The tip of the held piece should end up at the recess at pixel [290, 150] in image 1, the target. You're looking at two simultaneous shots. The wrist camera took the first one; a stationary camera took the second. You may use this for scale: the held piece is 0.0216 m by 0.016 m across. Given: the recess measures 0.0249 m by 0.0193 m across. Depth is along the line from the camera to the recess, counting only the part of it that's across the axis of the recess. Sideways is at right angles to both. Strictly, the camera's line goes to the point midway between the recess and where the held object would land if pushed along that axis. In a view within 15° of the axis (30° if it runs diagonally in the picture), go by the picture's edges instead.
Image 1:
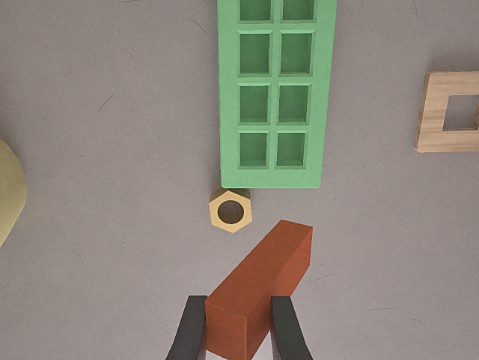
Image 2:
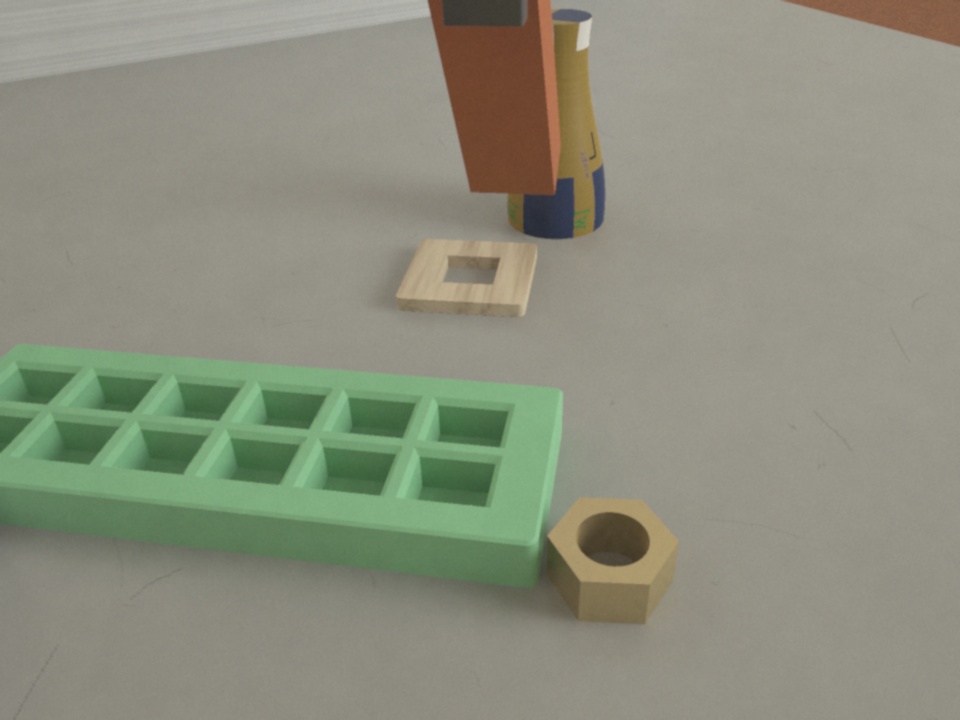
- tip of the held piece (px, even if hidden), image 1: [295, 241]
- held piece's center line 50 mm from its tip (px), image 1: [250, 301]
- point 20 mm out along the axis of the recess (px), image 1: [295, 159]
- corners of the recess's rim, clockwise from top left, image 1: [278, 133], [305, 133], [303, 166], [276, 166]
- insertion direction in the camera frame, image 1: [0.02, -0.37, 0.93]
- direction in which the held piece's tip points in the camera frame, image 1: [0.49, -0.31, 0.81]
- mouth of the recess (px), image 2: [467, 421]
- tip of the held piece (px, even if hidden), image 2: [516, 170]
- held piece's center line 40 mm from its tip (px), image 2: [499, 51]
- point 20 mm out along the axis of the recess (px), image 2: [464, 372]
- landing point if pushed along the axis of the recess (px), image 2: [518, 444]
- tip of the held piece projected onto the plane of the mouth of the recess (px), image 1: [277, 174]

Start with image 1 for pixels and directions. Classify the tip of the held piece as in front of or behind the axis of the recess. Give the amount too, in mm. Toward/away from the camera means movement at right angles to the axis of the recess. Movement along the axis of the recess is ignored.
behind, 13.9 mm

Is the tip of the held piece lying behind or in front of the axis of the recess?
behind

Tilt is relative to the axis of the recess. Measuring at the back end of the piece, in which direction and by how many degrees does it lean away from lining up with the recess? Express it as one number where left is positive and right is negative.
+26°

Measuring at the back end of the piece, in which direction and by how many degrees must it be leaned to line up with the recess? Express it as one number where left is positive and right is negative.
-26°

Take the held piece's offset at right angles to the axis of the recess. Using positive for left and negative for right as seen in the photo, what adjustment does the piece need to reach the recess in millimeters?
-15.3 mm

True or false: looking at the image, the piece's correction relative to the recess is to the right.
True

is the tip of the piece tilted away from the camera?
yes

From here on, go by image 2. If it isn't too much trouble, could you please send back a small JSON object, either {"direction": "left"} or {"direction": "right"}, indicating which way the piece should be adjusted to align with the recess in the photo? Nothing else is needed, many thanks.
{"direction": "left"}
